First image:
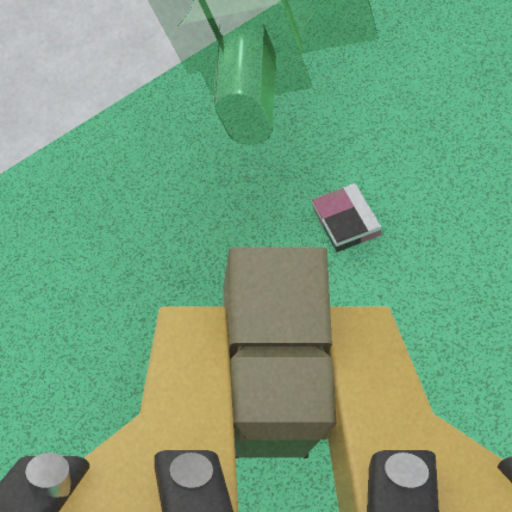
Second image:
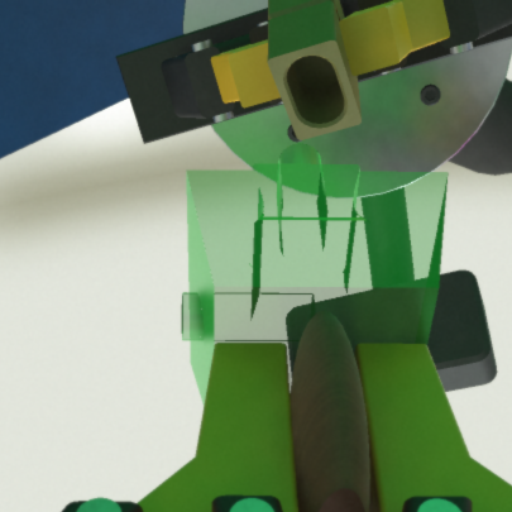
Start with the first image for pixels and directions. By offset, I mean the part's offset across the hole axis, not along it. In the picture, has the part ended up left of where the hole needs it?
Yes

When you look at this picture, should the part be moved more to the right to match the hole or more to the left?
right

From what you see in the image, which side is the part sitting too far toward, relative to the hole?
The left

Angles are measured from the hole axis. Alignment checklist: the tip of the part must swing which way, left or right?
right

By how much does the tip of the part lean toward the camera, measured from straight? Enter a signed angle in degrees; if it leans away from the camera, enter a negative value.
7°

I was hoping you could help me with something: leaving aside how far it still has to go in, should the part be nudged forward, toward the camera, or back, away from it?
forward

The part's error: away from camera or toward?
Away from the camera.
